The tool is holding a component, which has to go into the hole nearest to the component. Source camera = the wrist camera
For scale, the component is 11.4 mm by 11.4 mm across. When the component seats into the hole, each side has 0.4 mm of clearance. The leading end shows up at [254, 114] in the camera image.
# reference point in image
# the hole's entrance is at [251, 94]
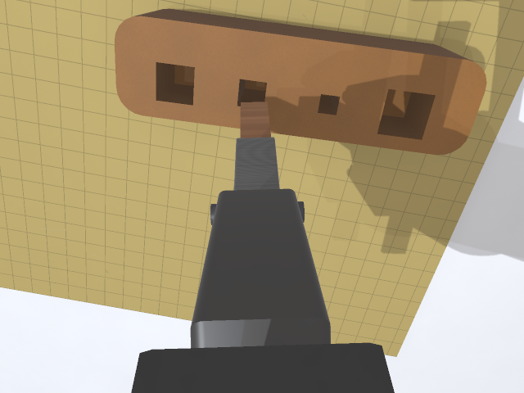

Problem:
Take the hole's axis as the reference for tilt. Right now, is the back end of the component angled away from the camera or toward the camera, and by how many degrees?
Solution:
Away from the camera, 8 degrees

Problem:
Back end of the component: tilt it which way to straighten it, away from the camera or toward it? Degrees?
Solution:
Toward the camera, 8°

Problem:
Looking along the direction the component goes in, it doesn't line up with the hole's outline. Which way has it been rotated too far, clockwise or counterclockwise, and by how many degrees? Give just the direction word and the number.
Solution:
counterclockwise 7

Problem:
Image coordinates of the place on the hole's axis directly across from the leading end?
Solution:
[250, 99]

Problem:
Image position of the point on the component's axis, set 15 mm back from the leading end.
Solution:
[255, 130]

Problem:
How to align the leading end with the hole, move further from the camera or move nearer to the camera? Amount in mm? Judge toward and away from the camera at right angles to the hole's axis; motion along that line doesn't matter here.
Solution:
Nearer, 5.6 mm

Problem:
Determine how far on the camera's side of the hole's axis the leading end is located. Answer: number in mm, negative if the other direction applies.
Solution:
-5.6

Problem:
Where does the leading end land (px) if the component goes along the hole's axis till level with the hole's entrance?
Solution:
[255, 108]

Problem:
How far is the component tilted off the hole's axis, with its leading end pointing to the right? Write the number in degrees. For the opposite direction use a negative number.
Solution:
-8

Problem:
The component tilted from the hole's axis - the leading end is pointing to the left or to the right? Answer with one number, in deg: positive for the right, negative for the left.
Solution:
-8

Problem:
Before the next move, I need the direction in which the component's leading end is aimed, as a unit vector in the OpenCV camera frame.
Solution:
[-0.04, -0.60, 0.80]
